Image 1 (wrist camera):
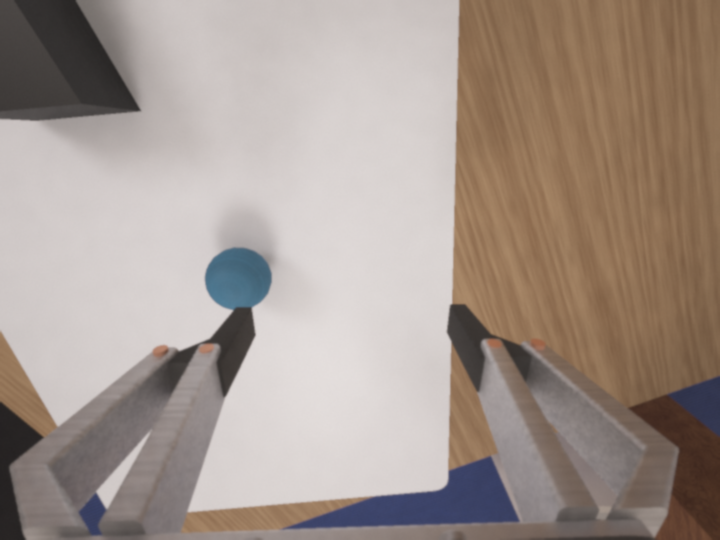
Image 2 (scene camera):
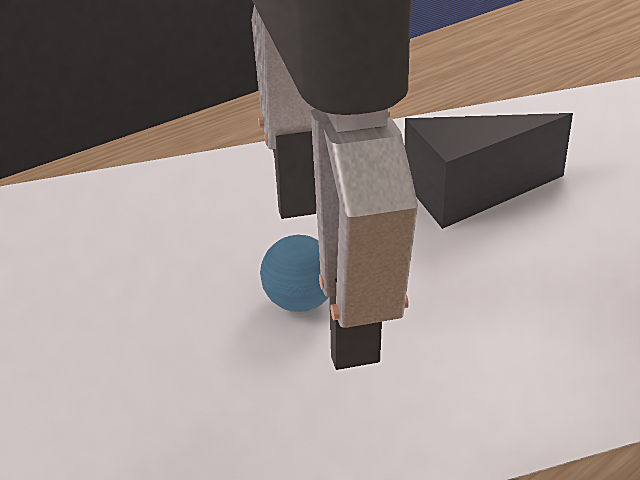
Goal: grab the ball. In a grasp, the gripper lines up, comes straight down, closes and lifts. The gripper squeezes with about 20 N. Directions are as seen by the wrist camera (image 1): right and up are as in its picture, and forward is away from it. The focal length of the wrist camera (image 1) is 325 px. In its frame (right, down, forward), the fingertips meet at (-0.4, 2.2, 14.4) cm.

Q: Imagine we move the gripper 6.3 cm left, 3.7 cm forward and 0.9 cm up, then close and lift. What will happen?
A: It's held firmly, and lifts cleanly.

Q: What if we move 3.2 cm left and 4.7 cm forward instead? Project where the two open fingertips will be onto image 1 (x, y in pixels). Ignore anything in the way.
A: (225, 309) and (372, 306)

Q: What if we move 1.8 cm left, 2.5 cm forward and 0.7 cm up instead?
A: (234, 300) and (400, 298)

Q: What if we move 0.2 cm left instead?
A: (249, 321) and (443, 318)

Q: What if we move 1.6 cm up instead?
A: (254, 284) and (447, 282)
